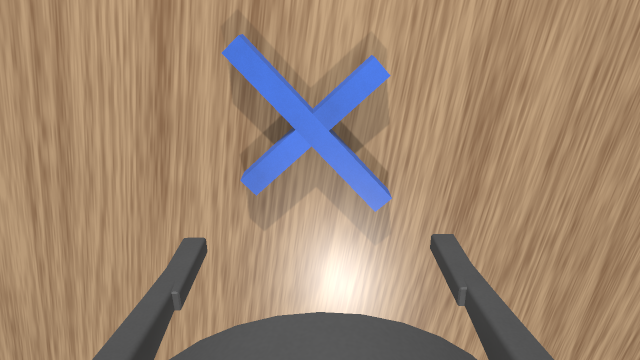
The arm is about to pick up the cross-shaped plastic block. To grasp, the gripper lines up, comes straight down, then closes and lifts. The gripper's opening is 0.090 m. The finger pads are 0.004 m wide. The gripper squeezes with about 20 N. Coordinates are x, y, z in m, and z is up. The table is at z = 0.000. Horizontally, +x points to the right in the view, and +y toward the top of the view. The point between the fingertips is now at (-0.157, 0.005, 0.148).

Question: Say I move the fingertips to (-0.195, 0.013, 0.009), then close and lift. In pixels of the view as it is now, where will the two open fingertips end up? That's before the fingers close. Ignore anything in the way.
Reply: (197, 135) and (326, 133)

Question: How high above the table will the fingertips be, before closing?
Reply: 0.009 m

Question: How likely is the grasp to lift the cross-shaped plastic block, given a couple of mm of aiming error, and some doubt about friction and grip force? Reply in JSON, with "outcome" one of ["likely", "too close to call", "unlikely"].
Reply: {"outcome": "unlikely"}
